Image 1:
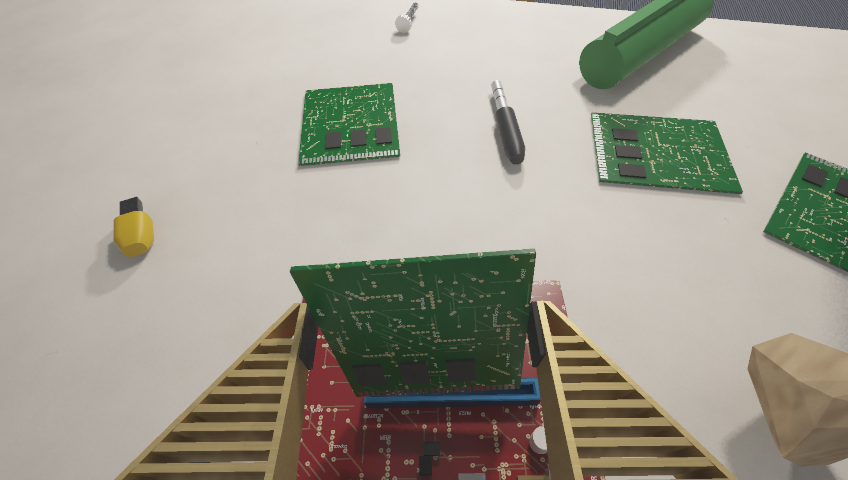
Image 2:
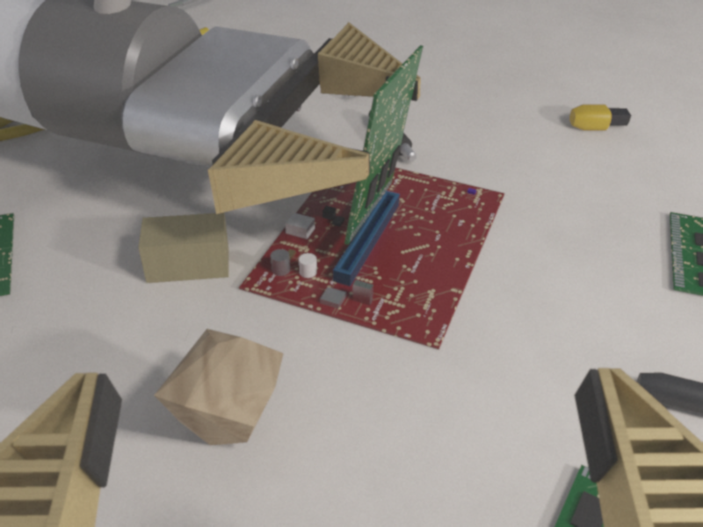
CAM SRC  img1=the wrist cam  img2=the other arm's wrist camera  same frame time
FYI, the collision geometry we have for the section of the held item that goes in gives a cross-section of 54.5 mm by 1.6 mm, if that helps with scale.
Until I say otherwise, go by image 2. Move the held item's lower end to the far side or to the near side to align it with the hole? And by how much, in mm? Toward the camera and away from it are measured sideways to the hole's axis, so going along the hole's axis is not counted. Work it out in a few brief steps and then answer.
Image 2: leading end at (369, 211), hole at (368, 228)
Image 1: leading end at (436, 390), hole at (452, 390)
Let g be the gap along the axis, d the offset away from image 2's camera, and s the offset to the right in image 2
s ≈ 0.1 mm
In image 2 it looks 7.4 mm out along the axis: 0.78 g + 0.62 d = 7.4
In image 1 it looks -5.0 mm across the axis (right is positive): -0.89 d - 0.45 s = -5.0
Solving: g = 5.1 mm, d = 5.6 mm
So: near side, 5.6 mm
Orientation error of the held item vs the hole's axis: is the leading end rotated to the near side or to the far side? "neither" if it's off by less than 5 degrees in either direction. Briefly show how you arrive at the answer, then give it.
If it were straight, the held item would be seen about 53° from end-on
It's seen about 55° from end-on
Its top leans 55 - 53 = 2° to the far side, so its leading end points to the near side
So: neither
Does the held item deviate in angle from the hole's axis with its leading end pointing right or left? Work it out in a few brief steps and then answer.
Leading end at (369, 211)
50 mm back along its center line: (391, 108)
If it were straight, that would be at (373, 109)
The difference has a component of 18.0 px right
At about 2.56 px/mm, that's 18.0 / 2.56 = 7.0 mm
Its top leans asin(7.0 / 50) = 8° that way, so its leading end points left
So: left
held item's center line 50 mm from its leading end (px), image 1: (419, 304)
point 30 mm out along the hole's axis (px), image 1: (454, 357)
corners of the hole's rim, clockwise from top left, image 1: (371, 386), (533, 383), (534, 393), (370, 396)
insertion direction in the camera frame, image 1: [0.03, 0.60, 0.80]
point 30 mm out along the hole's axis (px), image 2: (371, 170)
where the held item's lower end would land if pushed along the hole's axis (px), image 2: (369, 220)
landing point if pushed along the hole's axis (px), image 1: (437, 395)
